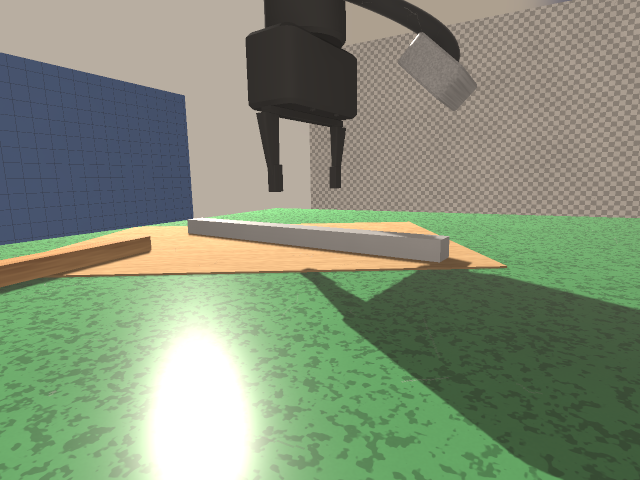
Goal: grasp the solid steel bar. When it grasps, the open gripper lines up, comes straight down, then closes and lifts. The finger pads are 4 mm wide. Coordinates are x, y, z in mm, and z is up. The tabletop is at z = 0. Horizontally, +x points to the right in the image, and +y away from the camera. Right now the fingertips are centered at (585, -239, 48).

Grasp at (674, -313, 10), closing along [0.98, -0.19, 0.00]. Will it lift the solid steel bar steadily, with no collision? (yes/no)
no
